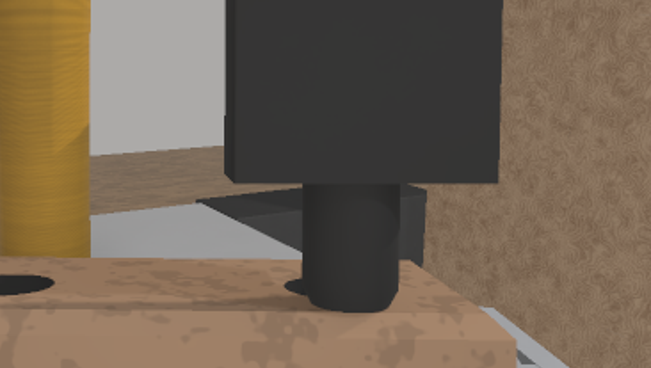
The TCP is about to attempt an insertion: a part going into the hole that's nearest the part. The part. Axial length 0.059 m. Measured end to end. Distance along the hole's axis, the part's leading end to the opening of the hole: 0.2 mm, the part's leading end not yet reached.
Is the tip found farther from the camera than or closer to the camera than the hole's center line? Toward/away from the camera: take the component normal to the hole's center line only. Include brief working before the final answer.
Tip at (349, 302), hole at (331, 287)
Gap along the axis ≈ 0.2 mm
Pushed straight in, it lands at (349, 304)
Its miss has a component of 15.7 px closer to the camera
Scale that way ≈ 1.98 px/mm
Offset = 15.7 / 1.98 = 7.9 mm
Answer: closer
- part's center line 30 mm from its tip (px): (352, 41)
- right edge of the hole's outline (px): (379, 289)
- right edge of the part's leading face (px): (389, 305)
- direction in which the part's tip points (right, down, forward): [0.00, 1.00, 0.05]
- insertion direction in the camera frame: [0.00, 1.00, 0.05]
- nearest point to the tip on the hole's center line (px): (331, 286)
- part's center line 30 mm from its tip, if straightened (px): (352, 41)
